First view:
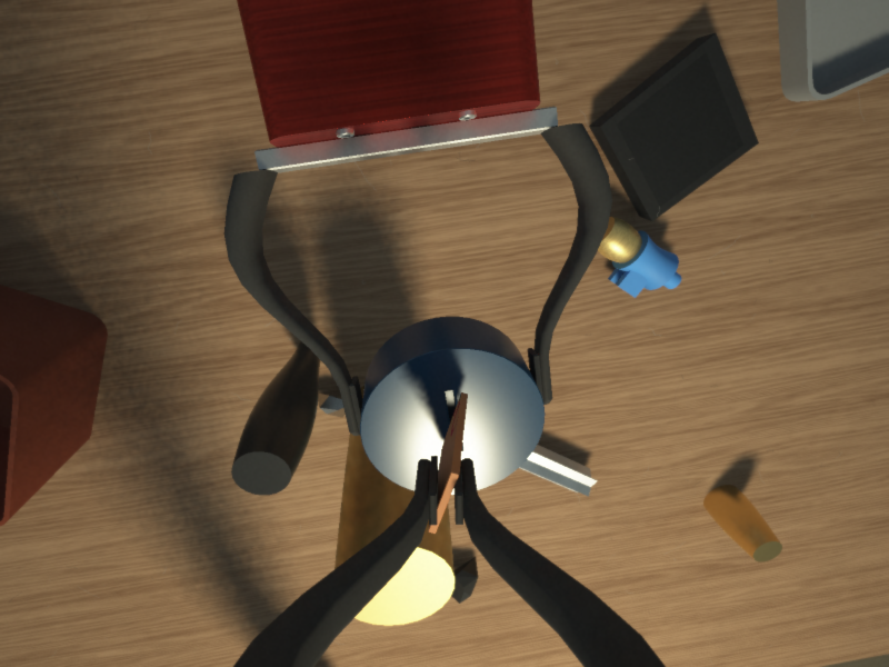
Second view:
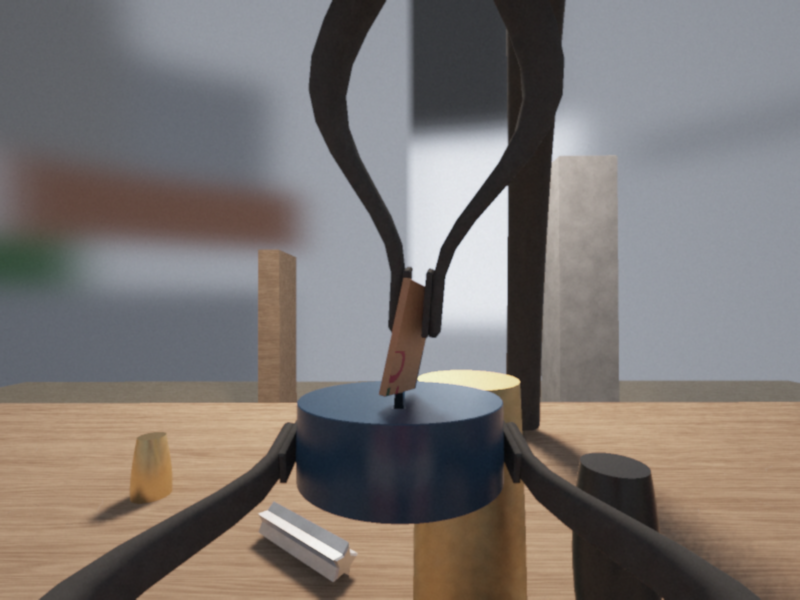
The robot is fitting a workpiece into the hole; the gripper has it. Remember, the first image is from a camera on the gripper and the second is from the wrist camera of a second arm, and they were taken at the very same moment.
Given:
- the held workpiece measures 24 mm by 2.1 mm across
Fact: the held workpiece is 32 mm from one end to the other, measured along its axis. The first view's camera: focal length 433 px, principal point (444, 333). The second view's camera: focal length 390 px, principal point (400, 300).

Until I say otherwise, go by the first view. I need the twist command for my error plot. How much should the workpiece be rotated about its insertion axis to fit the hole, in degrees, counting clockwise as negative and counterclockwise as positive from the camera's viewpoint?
22°

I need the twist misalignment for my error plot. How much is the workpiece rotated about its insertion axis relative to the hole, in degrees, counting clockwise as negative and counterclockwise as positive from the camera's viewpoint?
-22°

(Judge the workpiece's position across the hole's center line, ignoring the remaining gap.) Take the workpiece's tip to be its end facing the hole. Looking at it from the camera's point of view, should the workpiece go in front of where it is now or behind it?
behind

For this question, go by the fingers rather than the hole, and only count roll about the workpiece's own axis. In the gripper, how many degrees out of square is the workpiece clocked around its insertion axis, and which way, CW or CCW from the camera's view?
15° CW

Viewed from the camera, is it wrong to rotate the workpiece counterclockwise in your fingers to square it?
No

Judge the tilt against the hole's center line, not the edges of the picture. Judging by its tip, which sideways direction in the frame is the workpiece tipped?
Right

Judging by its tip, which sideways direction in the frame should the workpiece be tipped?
Left

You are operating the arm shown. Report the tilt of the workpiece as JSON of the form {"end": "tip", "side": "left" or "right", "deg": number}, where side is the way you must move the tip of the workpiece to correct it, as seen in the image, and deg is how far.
{"end": "tip", "side": "left", "deg": 12}
